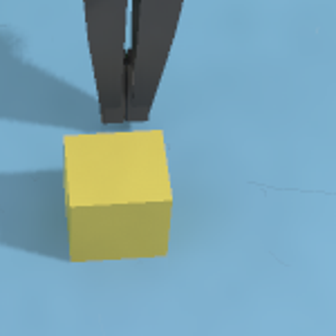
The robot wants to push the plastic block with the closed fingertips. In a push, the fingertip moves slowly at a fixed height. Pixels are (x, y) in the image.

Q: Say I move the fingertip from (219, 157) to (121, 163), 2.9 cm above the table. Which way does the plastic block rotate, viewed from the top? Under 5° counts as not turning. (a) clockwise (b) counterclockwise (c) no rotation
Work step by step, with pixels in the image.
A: In the image, it goes mostly left.
The center of mass is at (115, 196). Projected to the push's height, it's at (116, 181).
The push's line passes above the center of mass.
Pushing left, above the center of mass, turns it counterclockwise.
Answer: b
